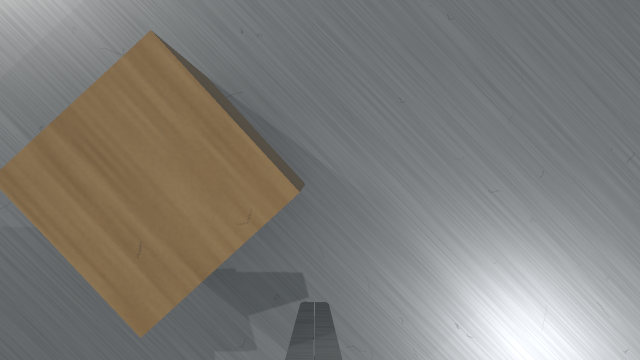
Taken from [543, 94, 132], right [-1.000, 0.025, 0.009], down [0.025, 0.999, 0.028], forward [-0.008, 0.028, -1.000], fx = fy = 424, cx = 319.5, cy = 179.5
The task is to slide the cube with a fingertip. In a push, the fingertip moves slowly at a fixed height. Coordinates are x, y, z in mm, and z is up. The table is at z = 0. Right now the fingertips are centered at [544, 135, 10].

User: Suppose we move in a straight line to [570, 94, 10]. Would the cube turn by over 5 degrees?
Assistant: Yes.

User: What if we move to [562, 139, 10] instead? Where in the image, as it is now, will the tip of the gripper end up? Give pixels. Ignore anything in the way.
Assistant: [256, 322]
